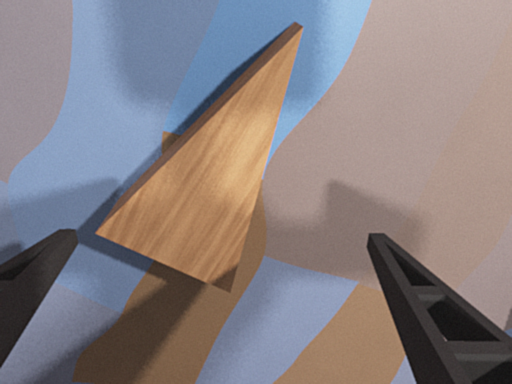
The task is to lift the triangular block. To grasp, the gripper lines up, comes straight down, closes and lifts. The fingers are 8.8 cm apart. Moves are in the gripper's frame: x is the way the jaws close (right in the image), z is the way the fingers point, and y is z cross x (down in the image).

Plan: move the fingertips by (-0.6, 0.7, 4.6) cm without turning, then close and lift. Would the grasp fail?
No

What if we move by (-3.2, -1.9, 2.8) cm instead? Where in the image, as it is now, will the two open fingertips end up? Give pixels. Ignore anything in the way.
(6, 143) and (261, 147)

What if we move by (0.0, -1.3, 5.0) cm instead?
(123, 140) and (340, 143)

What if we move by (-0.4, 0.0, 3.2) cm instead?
(102, 188) and (335, 192)

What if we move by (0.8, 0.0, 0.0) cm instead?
(103, 236) and (394, 240)

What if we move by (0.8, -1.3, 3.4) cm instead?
(130, 156) and (371, 159)
